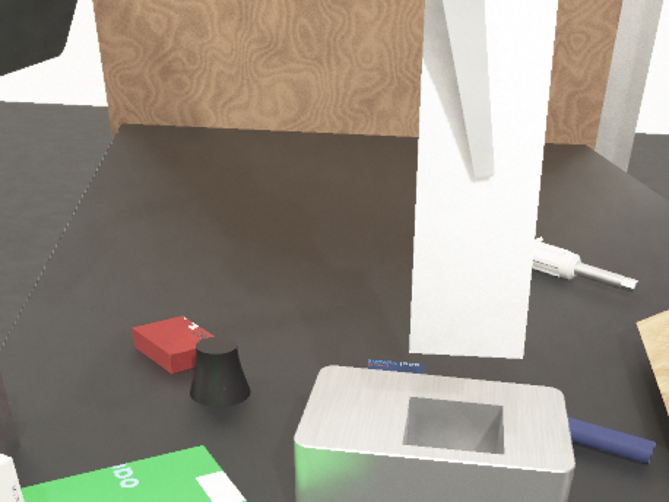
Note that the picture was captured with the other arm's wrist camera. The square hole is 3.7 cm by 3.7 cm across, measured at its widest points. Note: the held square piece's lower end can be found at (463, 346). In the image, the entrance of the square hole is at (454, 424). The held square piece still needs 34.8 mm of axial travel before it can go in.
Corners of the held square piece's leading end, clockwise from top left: (410, 335), (510, 341), (522, 358), (409, 352)
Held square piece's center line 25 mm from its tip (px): (468, 270)
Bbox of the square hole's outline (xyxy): [401, 396, 504, 454]
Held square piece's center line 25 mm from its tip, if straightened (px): (471, 275)
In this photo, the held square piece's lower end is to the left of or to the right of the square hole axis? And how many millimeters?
0 mm
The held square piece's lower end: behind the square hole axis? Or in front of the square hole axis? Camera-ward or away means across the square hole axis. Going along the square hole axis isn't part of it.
In front
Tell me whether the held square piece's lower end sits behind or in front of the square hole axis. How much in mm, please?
In front, 8 mm
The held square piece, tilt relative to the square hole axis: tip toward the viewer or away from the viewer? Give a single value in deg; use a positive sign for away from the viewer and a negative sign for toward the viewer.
-15
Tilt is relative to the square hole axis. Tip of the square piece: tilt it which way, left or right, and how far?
3° to the left
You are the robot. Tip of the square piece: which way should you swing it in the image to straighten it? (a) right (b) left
b
